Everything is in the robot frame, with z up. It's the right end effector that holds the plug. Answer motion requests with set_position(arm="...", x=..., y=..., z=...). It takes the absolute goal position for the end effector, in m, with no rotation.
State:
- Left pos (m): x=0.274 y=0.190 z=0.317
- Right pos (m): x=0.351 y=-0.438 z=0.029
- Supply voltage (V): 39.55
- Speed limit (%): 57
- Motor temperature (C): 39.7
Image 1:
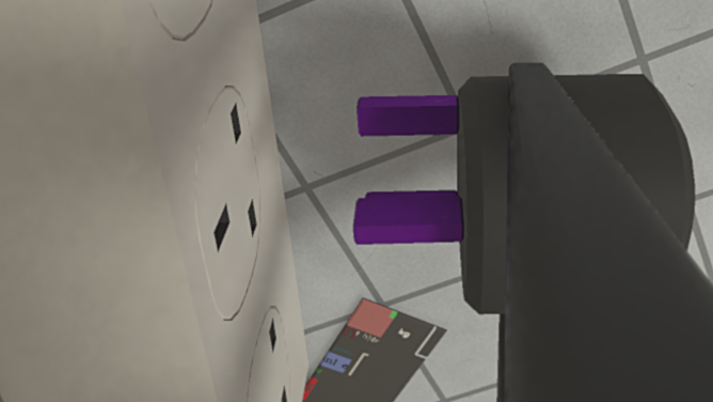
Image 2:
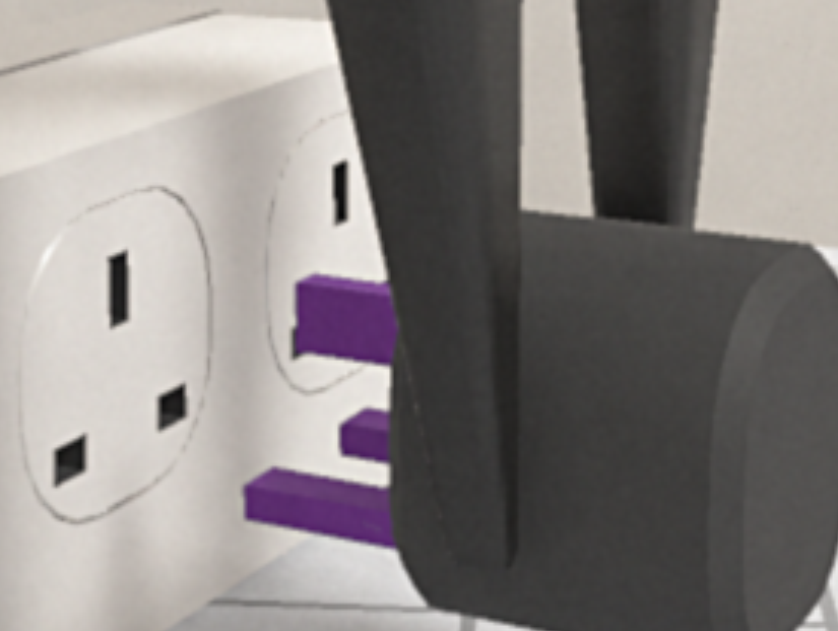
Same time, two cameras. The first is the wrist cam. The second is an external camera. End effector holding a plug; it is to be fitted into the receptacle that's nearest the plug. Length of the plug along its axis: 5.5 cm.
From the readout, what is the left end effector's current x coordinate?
0.274 m
